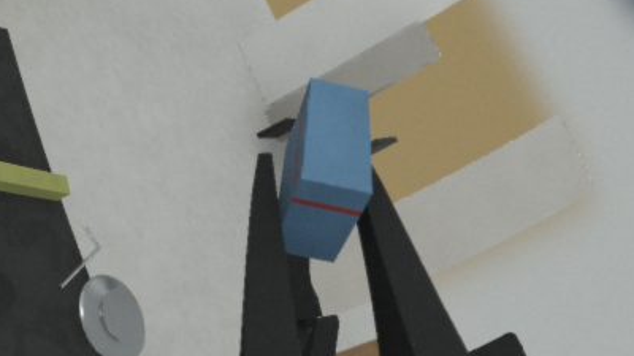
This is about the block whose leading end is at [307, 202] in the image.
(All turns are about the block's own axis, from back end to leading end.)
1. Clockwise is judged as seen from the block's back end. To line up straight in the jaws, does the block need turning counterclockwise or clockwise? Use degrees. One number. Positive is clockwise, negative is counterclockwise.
-12
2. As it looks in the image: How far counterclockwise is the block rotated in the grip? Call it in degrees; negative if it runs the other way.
-12
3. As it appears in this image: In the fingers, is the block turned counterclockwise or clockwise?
clockwise
